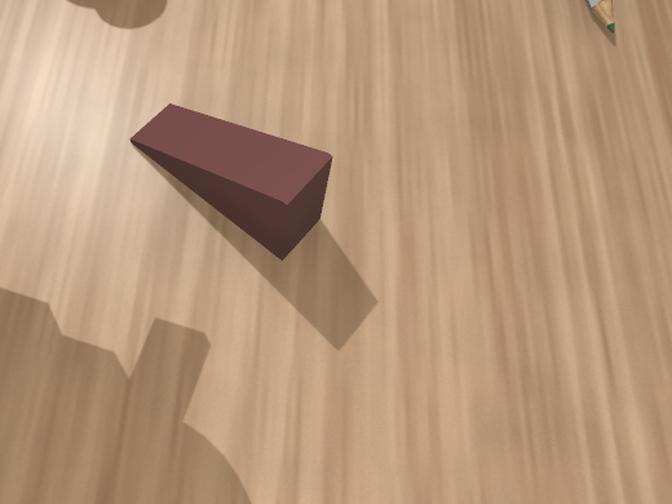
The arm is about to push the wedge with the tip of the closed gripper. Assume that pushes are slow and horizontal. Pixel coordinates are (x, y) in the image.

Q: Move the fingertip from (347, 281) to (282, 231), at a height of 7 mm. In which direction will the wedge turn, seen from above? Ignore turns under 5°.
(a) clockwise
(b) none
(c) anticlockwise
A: b
